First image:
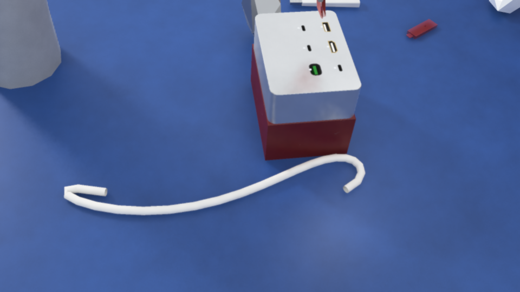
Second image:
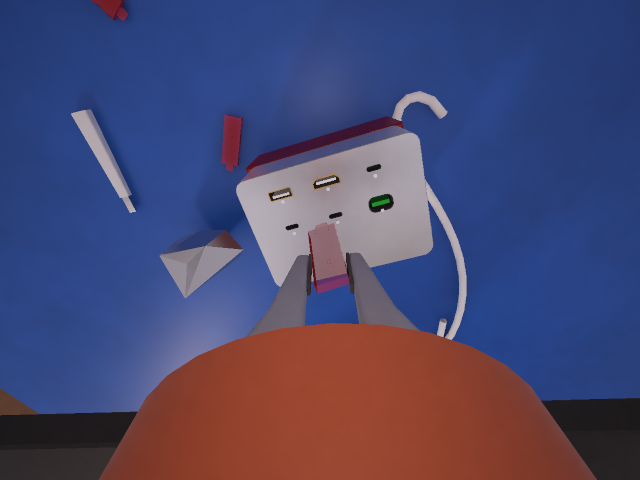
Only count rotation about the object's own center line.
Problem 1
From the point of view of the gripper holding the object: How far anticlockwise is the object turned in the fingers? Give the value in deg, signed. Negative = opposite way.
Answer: 15.7
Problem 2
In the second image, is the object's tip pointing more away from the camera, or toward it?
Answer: away
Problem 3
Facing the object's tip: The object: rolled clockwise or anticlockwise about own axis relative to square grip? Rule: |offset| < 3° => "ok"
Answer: clockwise
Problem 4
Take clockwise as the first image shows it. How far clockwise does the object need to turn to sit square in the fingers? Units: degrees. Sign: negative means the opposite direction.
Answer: 15.7
